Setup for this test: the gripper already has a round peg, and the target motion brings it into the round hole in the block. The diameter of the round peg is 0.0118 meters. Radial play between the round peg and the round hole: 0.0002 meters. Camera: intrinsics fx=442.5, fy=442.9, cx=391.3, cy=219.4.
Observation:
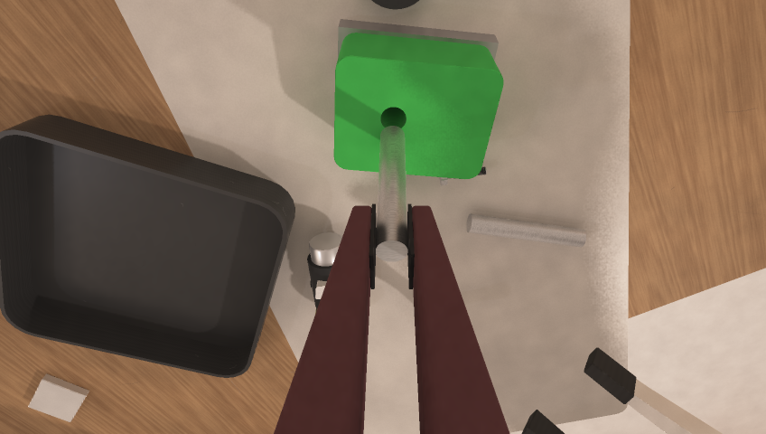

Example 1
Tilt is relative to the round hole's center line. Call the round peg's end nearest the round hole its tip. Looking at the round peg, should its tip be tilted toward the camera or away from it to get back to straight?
away
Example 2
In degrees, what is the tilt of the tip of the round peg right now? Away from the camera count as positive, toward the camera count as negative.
-6°
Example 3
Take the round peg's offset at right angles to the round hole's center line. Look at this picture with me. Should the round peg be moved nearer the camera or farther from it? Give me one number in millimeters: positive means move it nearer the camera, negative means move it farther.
+8 mm
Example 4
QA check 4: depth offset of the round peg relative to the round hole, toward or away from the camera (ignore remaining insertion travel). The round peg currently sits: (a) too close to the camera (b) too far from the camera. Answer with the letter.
b
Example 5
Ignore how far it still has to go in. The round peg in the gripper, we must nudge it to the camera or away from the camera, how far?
To the camera, 8 mm.
